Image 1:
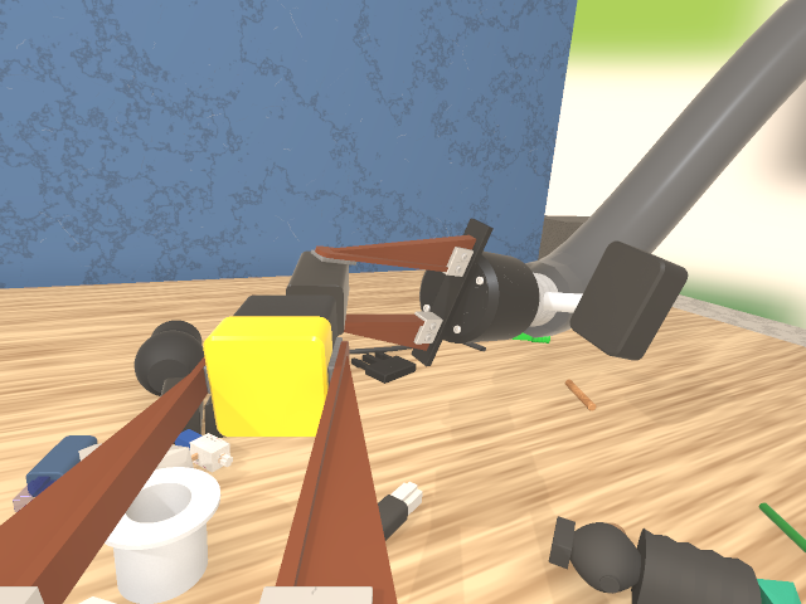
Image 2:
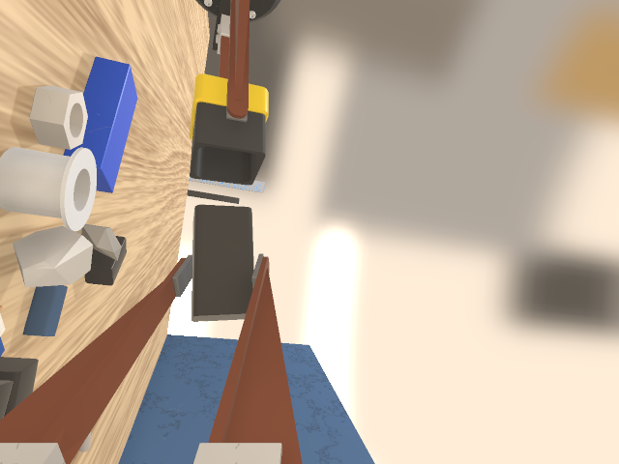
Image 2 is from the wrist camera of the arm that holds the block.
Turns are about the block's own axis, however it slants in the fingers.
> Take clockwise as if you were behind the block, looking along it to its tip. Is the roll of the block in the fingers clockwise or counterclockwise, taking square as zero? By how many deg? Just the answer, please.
20° clockwise
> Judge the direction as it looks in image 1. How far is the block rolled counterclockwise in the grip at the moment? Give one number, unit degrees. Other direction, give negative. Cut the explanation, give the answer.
20
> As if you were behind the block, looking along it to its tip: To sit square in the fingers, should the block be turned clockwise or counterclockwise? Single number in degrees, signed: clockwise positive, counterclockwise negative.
-20
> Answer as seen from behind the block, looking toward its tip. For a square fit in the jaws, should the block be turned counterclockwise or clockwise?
counterclockwise
